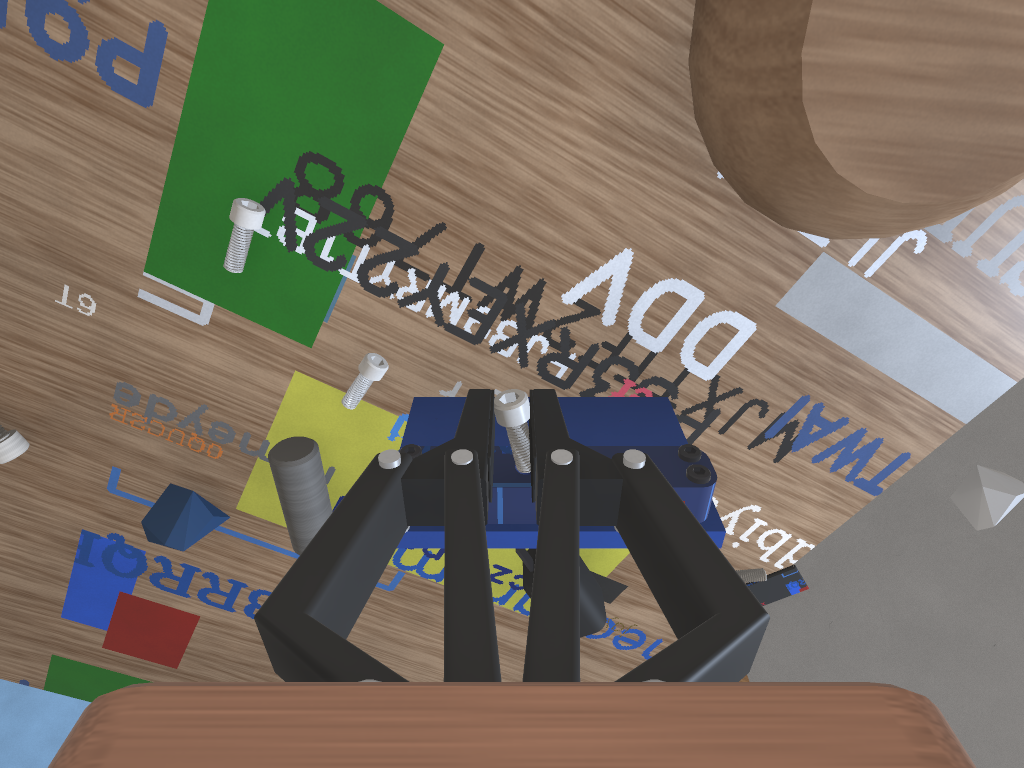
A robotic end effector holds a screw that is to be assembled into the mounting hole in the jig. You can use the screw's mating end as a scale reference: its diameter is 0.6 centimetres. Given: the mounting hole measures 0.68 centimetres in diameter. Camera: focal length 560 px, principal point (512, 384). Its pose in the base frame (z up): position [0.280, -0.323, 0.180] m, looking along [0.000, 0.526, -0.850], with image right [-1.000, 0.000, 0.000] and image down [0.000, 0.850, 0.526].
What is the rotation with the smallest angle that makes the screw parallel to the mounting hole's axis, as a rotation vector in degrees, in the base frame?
[0, 0, -12]
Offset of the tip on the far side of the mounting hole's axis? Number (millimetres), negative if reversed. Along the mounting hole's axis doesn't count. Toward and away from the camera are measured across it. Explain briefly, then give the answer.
Tip at (527, 466), mounting hole at (527, 466)
Gap along the axis ≈ 2.9 mm
Pushed straight in, it lands at (527, 474)
Its miss has a component of 7.6 px towards the camera
Scale that way ≈ 2.34 px/mm
Offset = 7.6 / 2.34 = 3.2 mm
So: -3.2
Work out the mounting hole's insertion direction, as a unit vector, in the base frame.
[0.00, 1.00, 0.00]
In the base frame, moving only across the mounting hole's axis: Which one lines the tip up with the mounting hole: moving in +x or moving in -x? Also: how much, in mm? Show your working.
Move right ≈ 0.0 mm, along [-1.00, 0.00, 0.04]
Move away from the camera ≈ 3.3 mm, along [-0.04, 0.00, -1.00]
x: 0.0 × -1.0 + 3.3 × -0.04 = -0.1 mm
So: -x, 0.1 mm
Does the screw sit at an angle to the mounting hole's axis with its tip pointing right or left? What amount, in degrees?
Right, 12°
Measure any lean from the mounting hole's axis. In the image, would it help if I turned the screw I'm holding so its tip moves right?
No
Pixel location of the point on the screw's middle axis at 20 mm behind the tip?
(511, 407)
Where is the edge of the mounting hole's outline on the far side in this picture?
(527, 459)
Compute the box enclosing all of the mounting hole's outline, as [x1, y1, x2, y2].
[515, 459, 538, 474]
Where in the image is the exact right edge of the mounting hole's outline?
(539, 467)
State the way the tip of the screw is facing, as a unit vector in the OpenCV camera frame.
[0.21, 0.83, 0.51]
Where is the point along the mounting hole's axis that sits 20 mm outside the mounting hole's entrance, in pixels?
(528, 408)
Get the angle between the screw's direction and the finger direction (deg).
90°
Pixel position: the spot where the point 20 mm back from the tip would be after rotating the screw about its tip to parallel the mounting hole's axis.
(528, 406)
